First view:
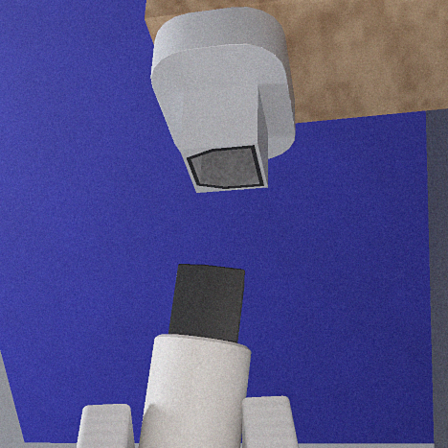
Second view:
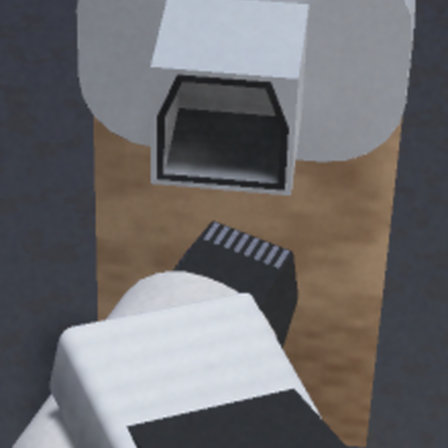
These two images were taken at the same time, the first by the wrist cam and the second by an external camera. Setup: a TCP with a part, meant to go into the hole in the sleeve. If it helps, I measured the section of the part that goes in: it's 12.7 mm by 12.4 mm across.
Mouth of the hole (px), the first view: [225, 169]
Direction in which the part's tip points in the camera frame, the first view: [0.14, -0.96, 0.26]
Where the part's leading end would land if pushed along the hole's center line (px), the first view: [217, 156]
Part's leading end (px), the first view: [212, 272]
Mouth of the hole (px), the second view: [222, 132]
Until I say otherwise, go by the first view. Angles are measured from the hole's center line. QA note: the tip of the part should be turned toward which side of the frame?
Left
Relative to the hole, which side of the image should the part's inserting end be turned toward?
Left
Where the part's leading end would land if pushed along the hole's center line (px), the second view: [263, 130]
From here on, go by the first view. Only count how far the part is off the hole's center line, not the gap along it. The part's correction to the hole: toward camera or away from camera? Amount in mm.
Away from camera, 4.5 mm.
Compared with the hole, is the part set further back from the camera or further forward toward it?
Further forward
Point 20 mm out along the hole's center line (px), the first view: [222, 251]
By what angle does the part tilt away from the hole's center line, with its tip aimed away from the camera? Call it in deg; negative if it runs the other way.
-15
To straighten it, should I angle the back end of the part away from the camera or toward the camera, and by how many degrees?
Toward the camera, 15 degrees
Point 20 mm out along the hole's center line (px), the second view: [202, 242]
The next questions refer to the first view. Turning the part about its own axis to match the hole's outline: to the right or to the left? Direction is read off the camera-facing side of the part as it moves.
Left
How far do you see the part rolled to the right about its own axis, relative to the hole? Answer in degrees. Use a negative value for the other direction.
+10
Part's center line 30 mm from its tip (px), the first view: [191, 435]
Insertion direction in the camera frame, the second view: [0.11, -0.68, 0.73]
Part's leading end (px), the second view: [239, 283]
